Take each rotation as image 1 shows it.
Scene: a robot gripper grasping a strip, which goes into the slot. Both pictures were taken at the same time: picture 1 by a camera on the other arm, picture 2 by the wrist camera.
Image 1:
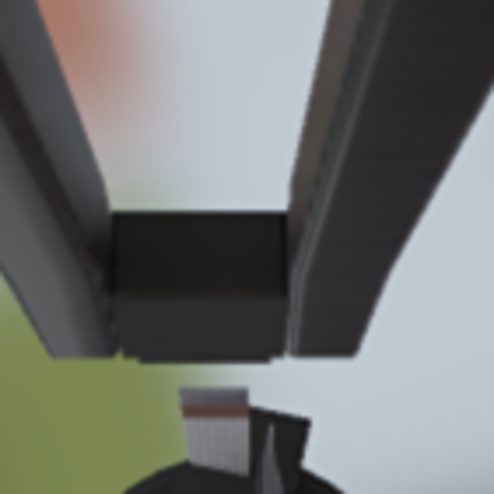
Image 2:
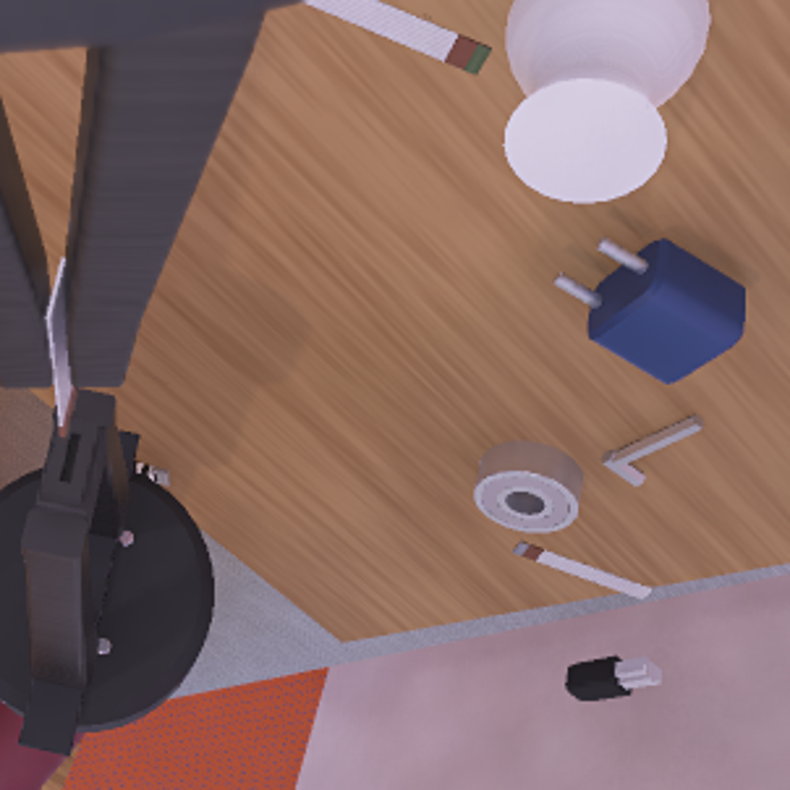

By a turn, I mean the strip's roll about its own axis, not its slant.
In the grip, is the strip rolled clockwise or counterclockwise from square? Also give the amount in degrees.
Counterclockwise, 13.0°
